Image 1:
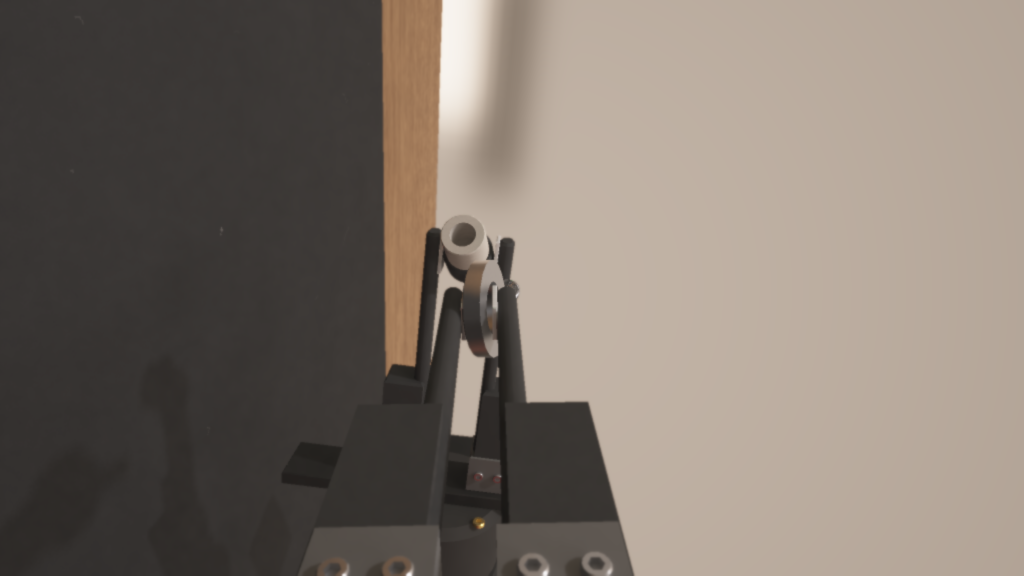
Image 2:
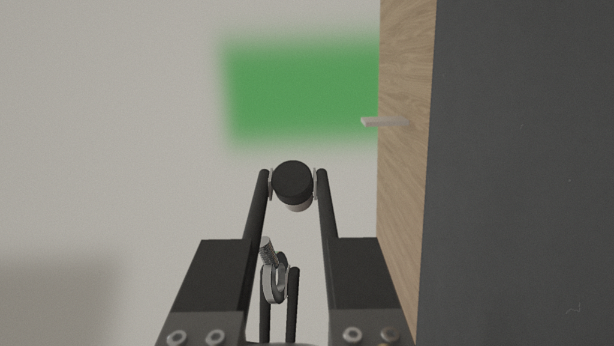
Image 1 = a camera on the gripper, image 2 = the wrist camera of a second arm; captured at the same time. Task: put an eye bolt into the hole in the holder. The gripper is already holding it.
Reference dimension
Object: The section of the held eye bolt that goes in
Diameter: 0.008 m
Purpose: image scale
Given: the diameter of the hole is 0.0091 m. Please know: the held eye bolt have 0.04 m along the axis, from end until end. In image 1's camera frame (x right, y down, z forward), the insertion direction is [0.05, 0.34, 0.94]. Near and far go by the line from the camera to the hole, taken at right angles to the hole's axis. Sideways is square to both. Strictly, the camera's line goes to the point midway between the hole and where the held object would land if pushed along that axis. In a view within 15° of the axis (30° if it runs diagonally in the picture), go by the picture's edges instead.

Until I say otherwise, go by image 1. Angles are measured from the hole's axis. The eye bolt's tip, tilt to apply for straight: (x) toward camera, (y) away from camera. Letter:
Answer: x

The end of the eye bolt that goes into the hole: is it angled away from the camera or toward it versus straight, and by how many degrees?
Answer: Away from the camera, 27.6°

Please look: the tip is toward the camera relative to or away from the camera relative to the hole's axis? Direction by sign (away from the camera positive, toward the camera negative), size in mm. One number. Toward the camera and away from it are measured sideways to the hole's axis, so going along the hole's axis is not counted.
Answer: -25.5

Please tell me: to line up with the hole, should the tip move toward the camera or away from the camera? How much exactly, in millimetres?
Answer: away, 25.5 mm

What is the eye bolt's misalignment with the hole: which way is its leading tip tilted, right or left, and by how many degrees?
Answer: Right, 17.4 degrees

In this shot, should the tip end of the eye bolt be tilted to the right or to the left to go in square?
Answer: It should be tilted to the left.

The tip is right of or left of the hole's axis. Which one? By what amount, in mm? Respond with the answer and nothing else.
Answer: right, 10.3 mm

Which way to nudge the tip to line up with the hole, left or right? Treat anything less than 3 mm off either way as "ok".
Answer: left
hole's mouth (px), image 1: (462, 234)
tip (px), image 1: (508, 290)
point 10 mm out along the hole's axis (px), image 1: (458, 221)
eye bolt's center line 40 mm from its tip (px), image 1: (471, 319)
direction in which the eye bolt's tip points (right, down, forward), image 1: [0.23, -0.18, 0.96]
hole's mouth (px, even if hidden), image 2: (298, 197)
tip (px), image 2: (262, 241)
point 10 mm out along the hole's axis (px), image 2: (300, 204)
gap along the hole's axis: 4.1 mm
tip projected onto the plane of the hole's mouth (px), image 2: (260, 238)
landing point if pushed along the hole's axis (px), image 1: (509, 295)

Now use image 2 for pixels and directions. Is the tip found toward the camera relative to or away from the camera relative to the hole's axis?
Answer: toward

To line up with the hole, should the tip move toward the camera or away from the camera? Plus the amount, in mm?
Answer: away, 9.2 mm
